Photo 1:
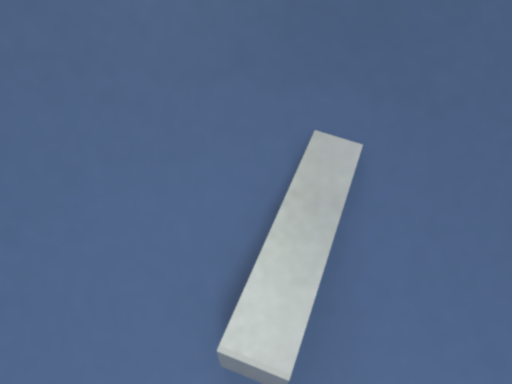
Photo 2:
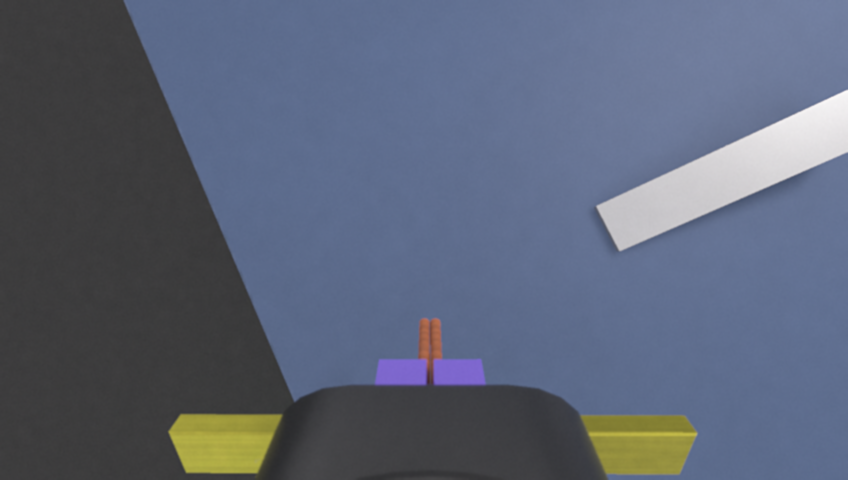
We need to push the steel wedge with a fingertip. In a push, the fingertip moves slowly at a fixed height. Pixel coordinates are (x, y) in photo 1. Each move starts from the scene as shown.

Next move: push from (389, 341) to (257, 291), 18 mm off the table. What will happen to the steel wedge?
It slides, and turns clockwise by about 25° (seen from above).

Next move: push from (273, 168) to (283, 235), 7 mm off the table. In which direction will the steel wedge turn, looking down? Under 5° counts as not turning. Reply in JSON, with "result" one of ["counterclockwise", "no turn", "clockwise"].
{"result": "clockwise"}

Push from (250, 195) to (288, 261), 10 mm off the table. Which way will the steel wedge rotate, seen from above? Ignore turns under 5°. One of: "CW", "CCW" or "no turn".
CW

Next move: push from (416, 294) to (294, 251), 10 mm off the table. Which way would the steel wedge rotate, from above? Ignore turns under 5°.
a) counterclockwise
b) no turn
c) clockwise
a

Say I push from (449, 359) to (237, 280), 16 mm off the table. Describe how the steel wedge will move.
It slides, and turns clockwise by about 35° (seen from above).
